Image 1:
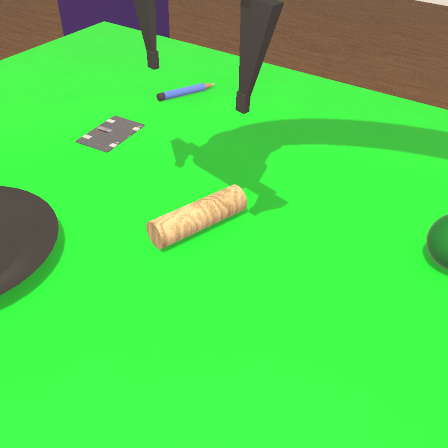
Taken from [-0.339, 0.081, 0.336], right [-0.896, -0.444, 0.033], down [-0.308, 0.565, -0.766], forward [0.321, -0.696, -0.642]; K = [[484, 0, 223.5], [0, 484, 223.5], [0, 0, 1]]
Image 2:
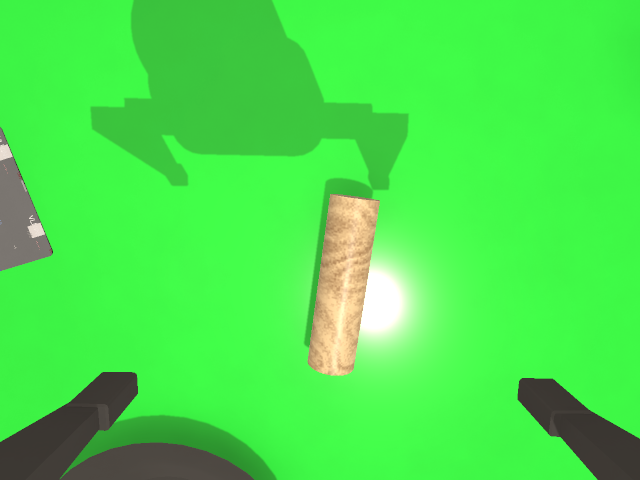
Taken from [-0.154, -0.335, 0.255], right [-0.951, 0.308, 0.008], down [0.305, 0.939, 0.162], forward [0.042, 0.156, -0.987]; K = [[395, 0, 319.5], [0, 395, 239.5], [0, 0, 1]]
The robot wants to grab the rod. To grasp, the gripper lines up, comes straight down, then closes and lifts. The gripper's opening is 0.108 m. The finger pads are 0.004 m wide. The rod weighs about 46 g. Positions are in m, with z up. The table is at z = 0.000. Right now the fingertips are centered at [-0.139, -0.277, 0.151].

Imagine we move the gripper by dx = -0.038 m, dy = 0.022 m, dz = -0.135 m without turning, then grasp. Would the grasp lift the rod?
Yes

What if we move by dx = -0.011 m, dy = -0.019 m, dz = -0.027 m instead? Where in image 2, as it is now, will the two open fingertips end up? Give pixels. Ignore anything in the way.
[182, 283] and [496, 289]

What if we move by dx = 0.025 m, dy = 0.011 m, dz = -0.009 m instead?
[88, 422] and [433, 427]

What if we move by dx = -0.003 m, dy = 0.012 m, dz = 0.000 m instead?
[164, 416] and [537, 421]

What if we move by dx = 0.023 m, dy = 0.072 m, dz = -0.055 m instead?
[205, 474] and [444, 477]

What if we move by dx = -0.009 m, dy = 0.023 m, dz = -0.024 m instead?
[216, 398] and [522, 403]

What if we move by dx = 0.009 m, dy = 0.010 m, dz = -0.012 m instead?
[141, 400] and [479, 405]

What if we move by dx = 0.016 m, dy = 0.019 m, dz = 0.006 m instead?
[100, 471] and [487, 476]
